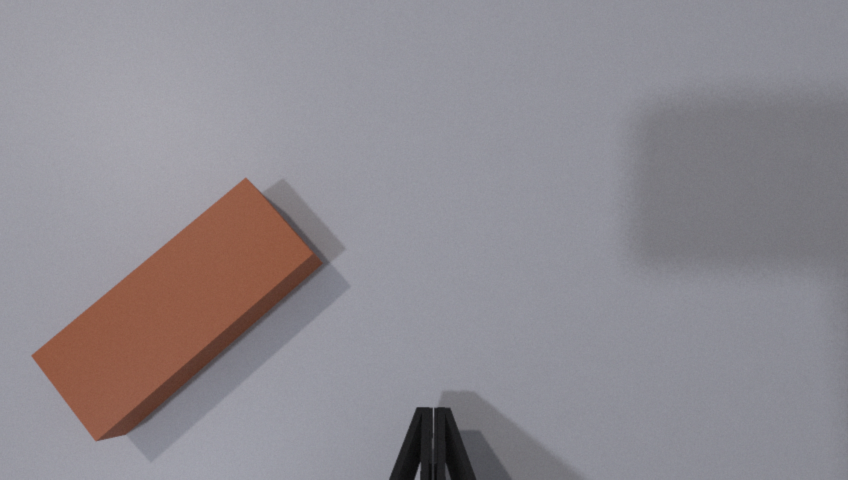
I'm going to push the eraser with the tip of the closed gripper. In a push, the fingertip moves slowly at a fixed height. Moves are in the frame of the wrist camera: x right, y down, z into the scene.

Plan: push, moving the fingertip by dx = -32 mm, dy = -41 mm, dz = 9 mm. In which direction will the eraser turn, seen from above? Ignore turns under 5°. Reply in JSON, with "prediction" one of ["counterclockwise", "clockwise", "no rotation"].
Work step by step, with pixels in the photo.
The push goes from (433, 429) to (286, 234).
In the photo, it goes mostly up.
The center of mass is at (185, 306).
The push's line passes right of the center of mass.
Pushing up, right of the center of mass, turns it counterclockwise.
Answer: {"prediction": "counterclockwise"}
